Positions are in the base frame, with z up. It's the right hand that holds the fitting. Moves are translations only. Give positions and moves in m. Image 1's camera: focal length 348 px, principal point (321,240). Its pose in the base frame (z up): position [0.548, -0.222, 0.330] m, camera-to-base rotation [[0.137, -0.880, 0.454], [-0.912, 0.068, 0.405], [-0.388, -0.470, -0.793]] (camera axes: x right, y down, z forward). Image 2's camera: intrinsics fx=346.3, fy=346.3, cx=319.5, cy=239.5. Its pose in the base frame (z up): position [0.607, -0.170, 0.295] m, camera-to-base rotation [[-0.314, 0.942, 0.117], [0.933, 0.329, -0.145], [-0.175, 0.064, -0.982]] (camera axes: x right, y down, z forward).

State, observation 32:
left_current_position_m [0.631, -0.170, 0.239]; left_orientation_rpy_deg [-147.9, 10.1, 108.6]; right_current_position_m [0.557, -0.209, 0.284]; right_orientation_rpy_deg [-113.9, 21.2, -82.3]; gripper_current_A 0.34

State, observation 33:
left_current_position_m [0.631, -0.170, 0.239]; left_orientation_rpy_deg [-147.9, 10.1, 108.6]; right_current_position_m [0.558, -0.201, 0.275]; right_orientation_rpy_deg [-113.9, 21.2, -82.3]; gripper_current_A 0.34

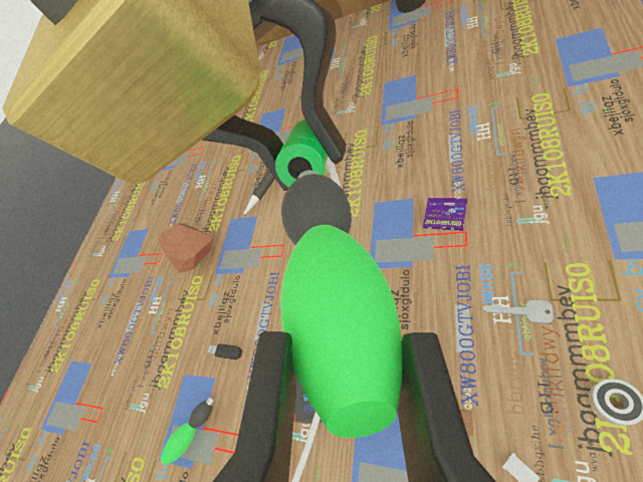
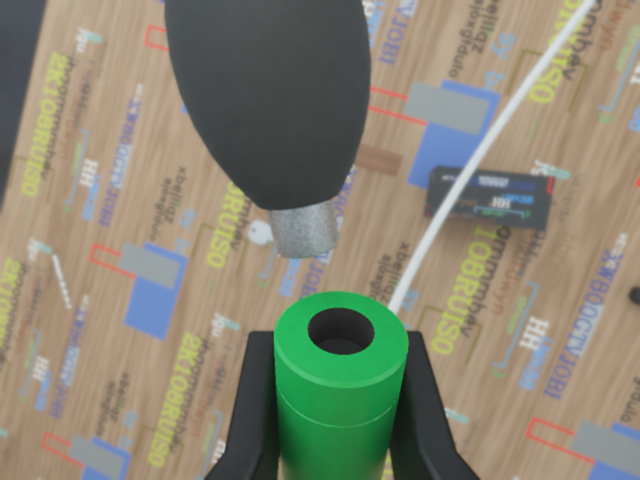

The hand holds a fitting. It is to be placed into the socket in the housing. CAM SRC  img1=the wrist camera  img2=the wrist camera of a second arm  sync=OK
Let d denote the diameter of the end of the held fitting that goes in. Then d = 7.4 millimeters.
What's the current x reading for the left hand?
0.631
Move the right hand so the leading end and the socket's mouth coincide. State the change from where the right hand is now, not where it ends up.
[0.009, 0.007, -0.004]
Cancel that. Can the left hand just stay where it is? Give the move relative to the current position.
[0.000, 0.000, 0.000]
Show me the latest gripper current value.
0.34 A
